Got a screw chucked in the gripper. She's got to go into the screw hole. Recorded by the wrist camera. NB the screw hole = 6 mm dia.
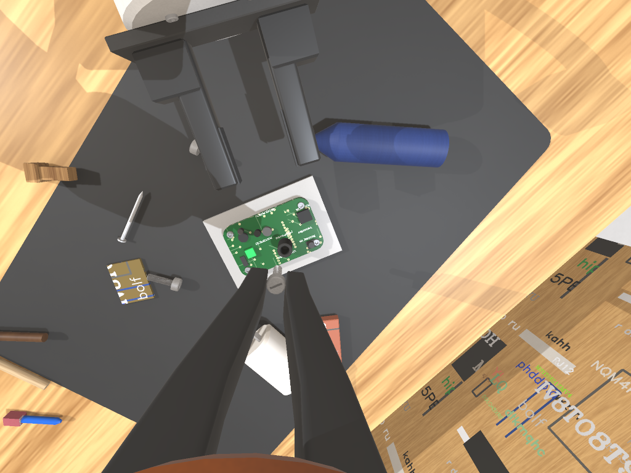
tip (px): (277, 268)
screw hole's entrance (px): (284, 250)
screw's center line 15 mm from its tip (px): (276, 279)
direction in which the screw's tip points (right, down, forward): [-0.08, -0.27, 0.96]
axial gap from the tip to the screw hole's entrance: 34 mm
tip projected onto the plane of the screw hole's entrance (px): (279, 250)
